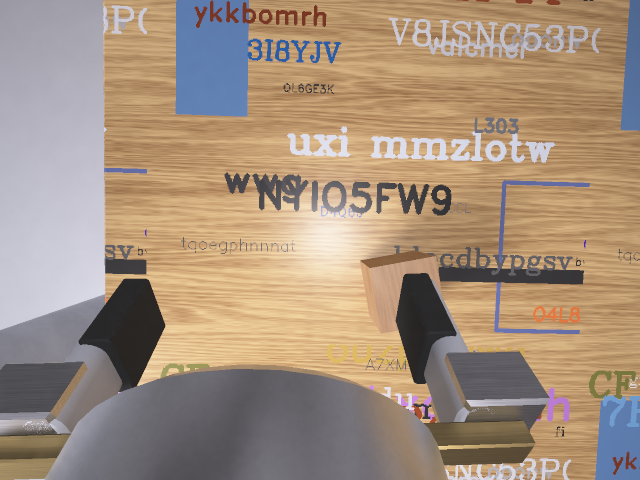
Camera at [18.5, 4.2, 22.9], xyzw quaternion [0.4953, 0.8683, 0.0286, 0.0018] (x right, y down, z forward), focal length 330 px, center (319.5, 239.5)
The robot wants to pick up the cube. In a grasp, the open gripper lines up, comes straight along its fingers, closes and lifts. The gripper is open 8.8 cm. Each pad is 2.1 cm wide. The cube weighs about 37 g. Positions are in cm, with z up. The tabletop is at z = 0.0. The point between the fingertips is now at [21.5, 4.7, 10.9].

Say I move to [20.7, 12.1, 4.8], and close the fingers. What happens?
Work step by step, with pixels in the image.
Open fingertips: [334, 330] and [490, 326]
Their height above the table: 4.8 cm
Way in: clear.
Between the pads: nothing. They close 0.5 cm short of it.
Answer: The fingers miss it, and close on air.

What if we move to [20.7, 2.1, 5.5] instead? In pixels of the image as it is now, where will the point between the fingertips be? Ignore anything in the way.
[254, 238]

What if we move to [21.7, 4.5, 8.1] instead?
[279, 287]

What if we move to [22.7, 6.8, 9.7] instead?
[313, 343]

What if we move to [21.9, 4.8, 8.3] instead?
[283, 295]
